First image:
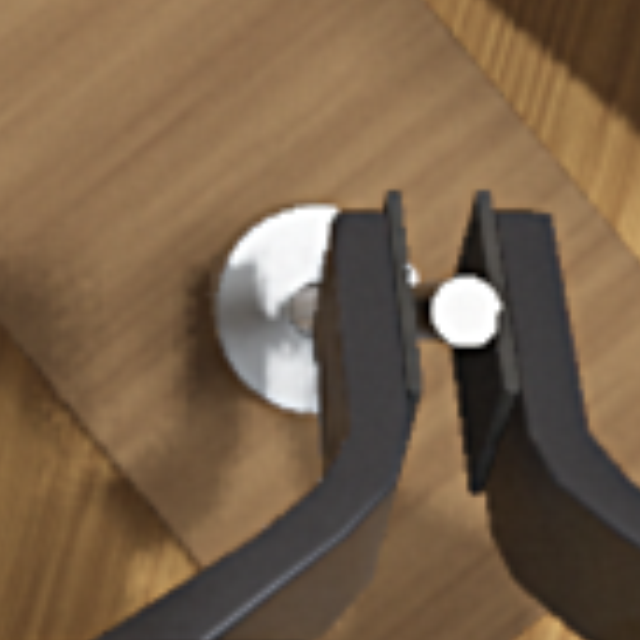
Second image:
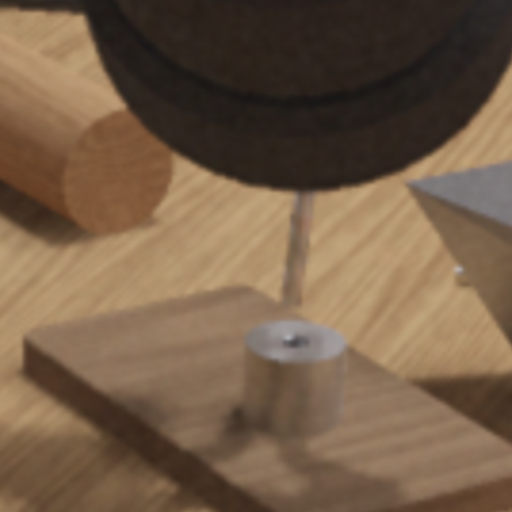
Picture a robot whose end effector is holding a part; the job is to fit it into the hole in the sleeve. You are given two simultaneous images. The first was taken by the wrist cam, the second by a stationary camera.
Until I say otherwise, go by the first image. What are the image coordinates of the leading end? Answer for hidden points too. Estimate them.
(312, 309)
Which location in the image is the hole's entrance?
(318, 310)
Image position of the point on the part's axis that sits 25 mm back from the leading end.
(370, 310)
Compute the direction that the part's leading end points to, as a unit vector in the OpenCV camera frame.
[-0.09, 0.10, 0.99]
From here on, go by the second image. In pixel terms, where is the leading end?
(290, 304)
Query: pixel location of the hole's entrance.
(295, 341)
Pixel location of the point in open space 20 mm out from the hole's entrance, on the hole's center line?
(299, 243)
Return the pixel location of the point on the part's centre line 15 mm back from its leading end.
(300, 229)
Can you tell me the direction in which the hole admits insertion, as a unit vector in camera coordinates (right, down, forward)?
[-0.06, 0.88, 0.47]
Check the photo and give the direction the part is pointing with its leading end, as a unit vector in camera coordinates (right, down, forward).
[-0.14, 0.91, 0.38]
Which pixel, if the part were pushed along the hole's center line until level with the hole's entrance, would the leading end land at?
(289, 338)
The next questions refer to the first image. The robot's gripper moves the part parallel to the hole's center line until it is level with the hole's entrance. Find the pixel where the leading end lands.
(305, 301)
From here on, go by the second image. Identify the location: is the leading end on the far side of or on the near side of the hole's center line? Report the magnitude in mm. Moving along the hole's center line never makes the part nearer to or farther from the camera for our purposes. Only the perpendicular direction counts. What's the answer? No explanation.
1 mm to the far side
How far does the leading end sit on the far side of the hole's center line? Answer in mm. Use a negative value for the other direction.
+1
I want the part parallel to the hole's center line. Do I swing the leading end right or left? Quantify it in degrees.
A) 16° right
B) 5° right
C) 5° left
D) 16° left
B
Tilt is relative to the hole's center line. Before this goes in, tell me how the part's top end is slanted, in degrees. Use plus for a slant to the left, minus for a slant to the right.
-5°
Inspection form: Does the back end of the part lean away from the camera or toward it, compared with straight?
The back end leans 5° away from the camera.
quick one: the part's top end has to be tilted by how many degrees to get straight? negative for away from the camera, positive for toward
+5°
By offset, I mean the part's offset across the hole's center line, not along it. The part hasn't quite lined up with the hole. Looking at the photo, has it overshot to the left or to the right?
It has overshot to the left.
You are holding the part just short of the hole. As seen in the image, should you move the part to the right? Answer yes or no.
Yes
